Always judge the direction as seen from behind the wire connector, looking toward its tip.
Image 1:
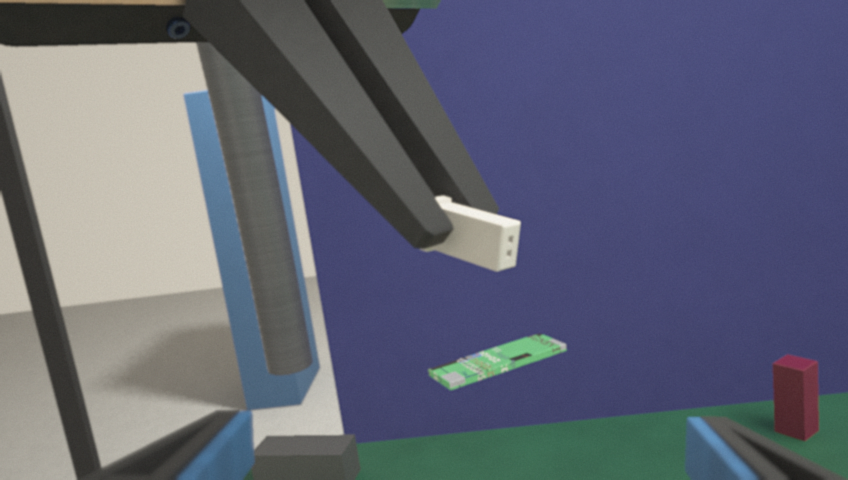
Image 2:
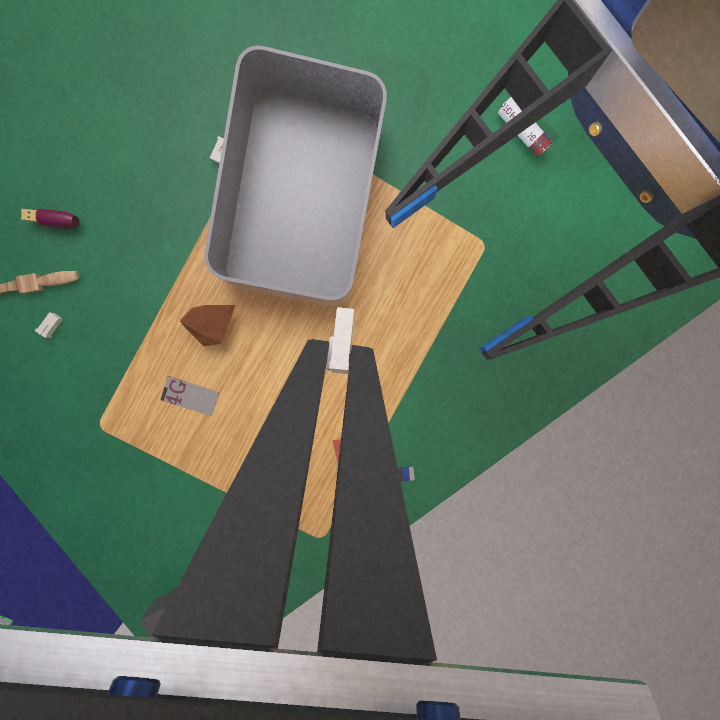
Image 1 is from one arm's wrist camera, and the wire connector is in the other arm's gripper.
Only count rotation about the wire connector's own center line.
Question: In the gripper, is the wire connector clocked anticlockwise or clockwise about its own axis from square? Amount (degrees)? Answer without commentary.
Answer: 5 deg anticlockwise
